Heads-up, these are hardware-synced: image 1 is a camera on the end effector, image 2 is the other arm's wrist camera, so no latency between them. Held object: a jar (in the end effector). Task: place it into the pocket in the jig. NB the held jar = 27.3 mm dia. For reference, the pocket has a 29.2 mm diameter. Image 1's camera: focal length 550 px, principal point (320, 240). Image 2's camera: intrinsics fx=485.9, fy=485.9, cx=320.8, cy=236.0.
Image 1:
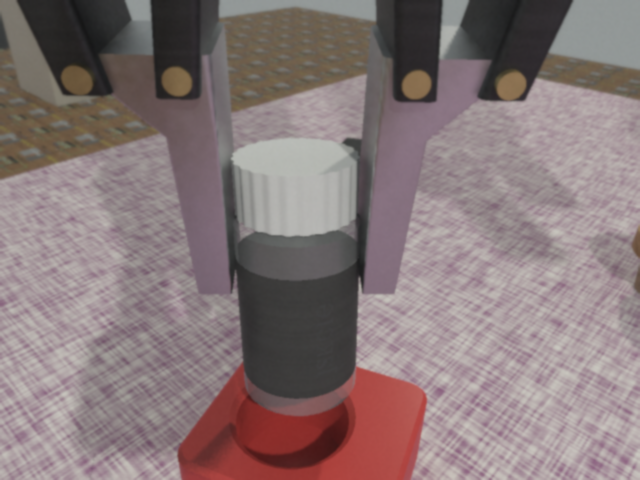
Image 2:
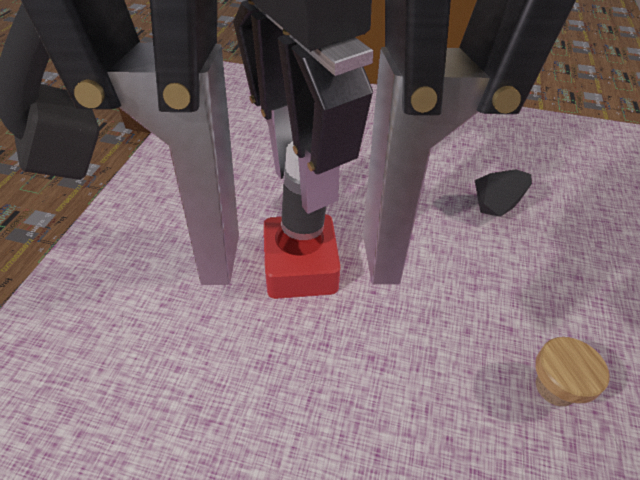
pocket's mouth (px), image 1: (292, 414)
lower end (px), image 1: (300, 382)
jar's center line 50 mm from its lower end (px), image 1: (296, 194)
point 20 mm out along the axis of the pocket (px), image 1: (292, 356)
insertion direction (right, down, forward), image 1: [-0.02, 0.85, 0.52]
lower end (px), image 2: (302, 227)
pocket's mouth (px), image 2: (299, 237)
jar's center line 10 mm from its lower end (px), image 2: (303, 215)
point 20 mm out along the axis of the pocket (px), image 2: (299, 215)
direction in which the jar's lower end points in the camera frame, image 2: [-0.10, 0.72, 0.68]
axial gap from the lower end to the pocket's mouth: 10.4 mm
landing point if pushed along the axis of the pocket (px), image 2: (302, 238)
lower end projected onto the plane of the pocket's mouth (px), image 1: (300, 410)
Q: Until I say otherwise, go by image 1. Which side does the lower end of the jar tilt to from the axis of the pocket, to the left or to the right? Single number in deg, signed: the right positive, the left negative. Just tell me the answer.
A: 1.2
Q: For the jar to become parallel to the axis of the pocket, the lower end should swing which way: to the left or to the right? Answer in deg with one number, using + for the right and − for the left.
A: -1.2
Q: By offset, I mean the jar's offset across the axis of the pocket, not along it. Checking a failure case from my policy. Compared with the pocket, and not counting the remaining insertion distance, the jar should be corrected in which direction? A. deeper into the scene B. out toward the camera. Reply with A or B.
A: B
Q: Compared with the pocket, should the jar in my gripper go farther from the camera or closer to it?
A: It should go closer to the camera.
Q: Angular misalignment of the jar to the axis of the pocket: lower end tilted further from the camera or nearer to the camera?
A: nearer
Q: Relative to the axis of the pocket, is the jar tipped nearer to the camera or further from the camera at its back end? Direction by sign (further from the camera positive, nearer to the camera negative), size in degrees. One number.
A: 5.7
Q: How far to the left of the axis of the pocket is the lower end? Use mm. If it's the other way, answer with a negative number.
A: -1.9
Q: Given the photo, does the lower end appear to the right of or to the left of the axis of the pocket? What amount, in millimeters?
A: right, 1.9 mm
